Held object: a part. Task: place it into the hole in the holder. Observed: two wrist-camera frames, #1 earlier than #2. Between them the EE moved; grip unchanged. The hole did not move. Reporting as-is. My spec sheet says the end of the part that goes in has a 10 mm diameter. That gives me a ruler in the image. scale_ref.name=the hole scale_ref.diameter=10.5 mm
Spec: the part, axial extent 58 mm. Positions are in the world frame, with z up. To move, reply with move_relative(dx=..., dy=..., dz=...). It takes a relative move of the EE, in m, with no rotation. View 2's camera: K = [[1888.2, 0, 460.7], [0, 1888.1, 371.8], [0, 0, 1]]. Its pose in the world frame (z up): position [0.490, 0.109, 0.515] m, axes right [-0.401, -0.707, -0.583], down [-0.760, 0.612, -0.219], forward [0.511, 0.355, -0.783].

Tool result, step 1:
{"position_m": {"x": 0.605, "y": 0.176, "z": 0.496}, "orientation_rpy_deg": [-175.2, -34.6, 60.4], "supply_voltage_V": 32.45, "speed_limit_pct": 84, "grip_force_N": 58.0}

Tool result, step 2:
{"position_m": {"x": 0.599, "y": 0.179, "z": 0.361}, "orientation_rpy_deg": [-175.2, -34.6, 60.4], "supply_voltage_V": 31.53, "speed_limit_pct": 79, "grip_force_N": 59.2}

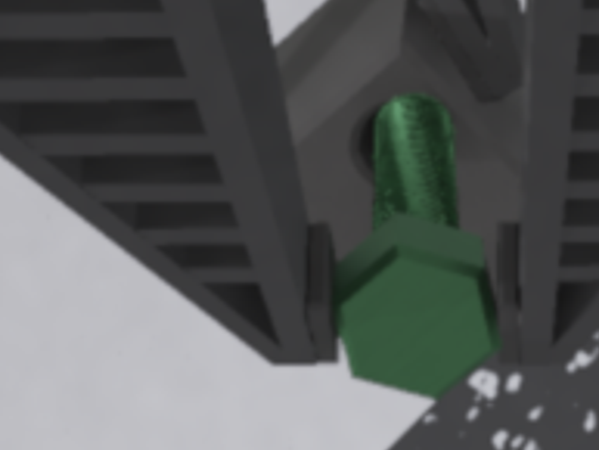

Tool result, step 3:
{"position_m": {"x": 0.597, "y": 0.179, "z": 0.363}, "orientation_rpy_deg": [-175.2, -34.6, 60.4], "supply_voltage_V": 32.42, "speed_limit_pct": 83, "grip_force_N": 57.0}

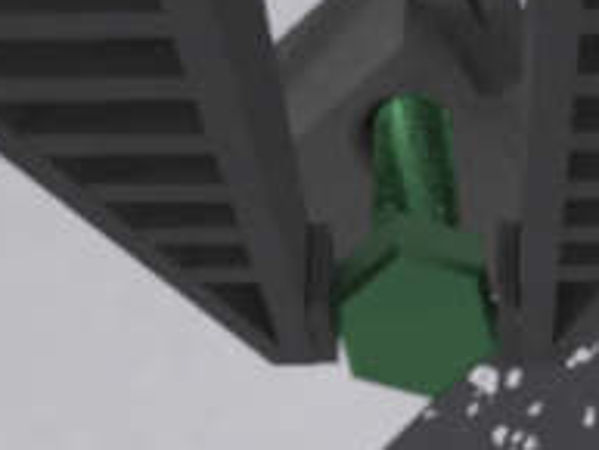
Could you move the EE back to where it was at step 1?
move_relative(dx=0.008, dy=-0.003, dz=0.133)
